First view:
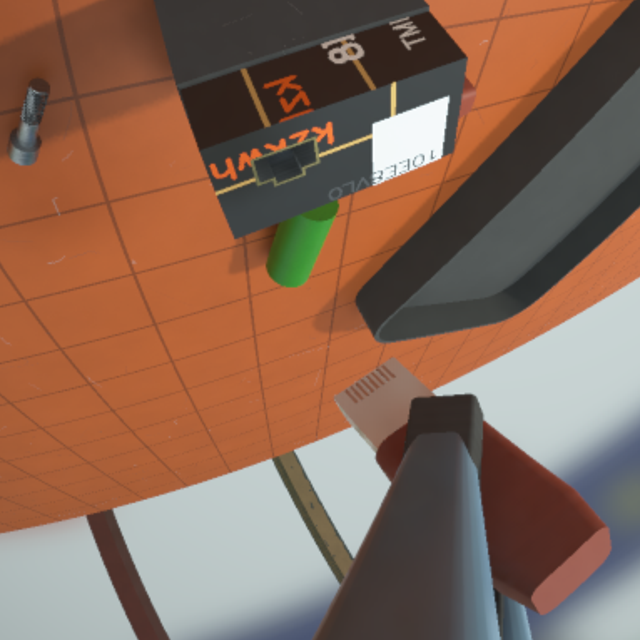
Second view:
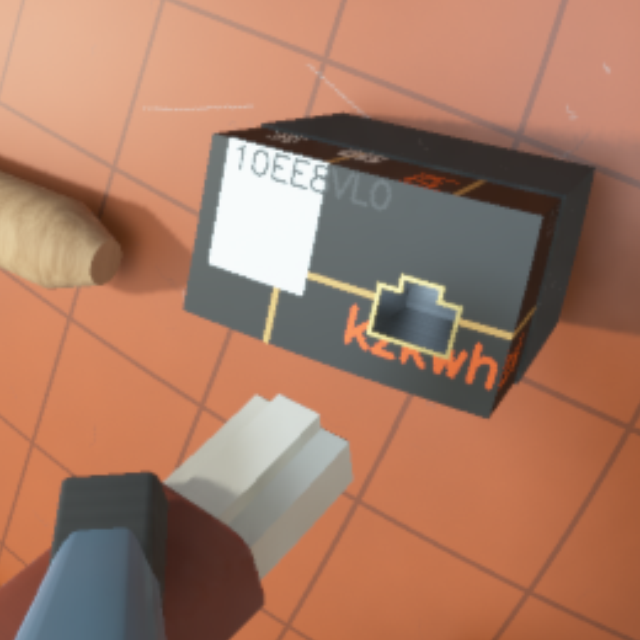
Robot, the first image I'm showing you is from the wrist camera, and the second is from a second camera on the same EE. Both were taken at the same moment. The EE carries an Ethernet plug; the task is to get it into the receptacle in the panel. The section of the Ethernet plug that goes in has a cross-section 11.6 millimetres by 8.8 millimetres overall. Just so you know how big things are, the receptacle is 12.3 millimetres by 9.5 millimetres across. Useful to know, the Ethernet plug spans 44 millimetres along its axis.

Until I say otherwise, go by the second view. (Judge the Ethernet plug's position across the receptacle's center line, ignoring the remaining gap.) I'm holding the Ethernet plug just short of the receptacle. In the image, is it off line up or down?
up

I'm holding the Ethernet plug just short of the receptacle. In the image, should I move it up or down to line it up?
down

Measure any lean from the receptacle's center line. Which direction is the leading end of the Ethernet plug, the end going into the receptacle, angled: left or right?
right

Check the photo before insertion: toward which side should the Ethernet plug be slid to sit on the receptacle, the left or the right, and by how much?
The left, 5.1 mm

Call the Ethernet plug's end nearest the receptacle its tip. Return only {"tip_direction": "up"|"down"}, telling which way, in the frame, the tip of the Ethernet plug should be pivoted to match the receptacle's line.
{"tip_direction": "down"}
